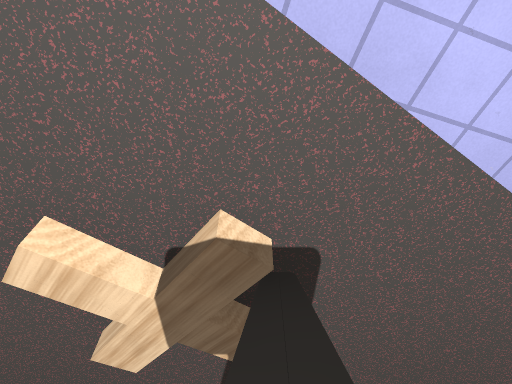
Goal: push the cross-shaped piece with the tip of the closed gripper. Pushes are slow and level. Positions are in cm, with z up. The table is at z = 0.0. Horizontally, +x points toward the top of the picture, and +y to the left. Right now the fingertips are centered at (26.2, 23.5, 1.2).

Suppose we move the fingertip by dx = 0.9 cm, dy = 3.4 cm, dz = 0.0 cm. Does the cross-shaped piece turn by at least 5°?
Yes.

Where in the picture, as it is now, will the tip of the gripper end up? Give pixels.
(204, 262)

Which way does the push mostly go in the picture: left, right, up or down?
left

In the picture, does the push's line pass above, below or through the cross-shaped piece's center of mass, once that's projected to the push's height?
Above it
